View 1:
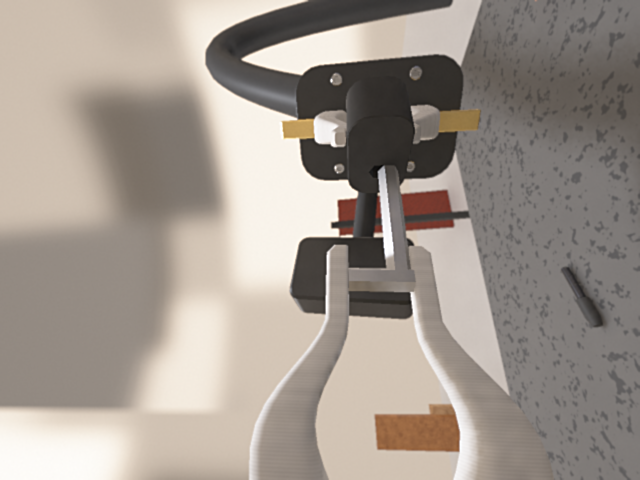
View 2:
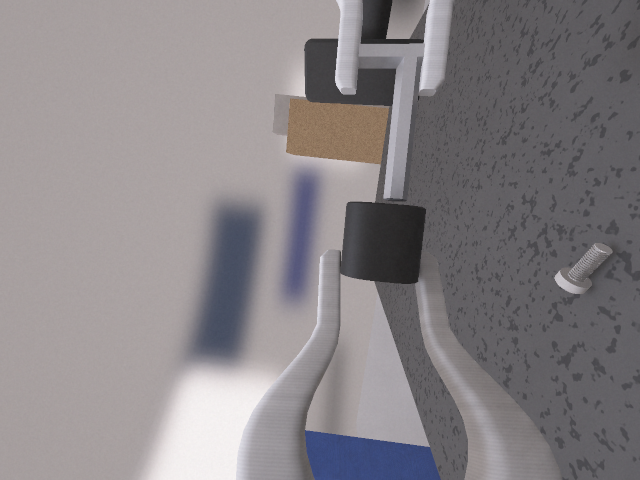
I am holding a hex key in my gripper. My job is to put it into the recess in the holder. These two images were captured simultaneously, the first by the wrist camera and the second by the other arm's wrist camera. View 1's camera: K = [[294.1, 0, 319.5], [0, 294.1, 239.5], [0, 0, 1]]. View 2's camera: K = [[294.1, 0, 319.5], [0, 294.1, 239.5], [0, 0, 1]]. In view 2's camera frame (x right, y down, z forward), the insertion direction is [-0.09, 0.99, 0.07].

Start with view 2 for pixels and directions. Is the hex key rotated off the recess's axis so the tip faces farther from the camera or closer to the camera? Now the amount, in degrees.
0°
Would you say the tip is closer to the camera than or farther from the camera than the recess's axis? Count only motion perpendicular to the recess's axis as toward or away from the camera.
Farther
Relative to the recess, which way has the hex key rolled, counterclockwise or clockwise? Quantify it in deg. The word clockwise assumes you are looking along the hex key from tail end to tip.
4° clockwise
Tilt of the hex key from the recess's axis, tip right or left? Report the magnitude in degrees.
0°
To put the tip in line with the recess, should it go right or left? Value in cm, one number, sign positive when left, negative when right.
0.20
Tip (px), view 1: [387, 170]
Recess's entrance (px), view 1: [379, 171]
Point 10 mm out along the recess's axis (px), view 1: [381, 198]
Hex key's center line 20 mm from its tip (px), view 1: [394, 230]
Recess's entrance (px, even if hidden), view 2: [385, 206]
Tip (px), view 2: [395, 200]
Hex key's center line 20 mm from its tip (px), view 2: [403, 115]
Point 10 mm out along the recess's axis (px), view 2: [390, 163]
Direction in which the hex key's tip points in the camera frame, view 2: [-0.09, 0.99, 0.07]
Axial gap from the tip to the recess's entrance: 0.16 cm
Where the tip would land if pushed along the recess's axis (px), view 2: [394, 207]
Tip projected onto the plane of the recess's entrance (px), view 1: [387, 166]
